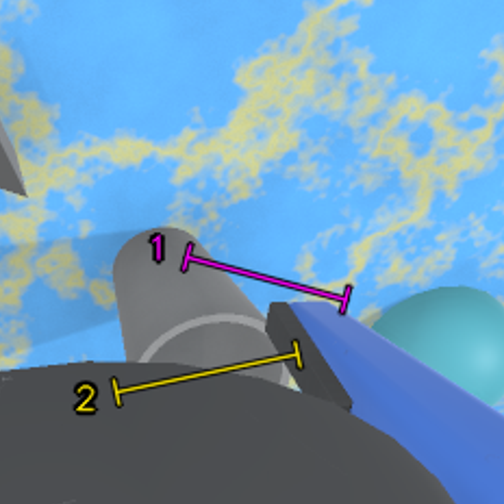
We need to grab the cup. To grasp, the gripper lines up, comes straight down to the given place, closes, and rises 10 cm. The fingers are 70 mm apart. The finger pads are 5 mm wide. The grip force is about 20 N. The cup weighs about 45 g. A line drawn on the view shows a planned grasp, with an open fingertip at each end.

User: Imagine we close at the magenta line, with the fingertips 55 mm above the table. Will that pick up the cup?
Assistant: No
